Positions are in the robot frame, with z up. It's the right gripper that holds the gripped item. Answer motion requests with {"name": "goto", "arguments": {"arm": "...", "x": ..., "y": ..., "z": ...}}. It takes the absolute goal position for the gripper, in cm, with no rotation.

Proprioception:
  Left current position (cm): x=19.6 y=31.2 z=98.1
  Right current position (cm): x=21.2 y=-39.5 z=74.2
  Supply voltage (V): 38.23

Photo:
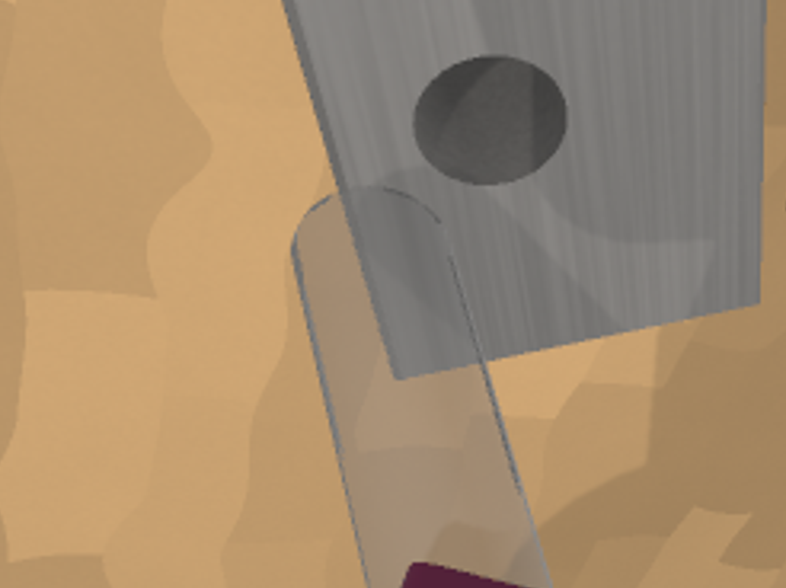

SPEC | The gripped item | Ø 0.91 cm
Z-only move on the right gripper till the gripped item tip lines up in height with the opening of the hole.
{"name": "goto", "arguments": {"arm": "right", "x": 21.2, "y": -39.5, "z": 73.3}}
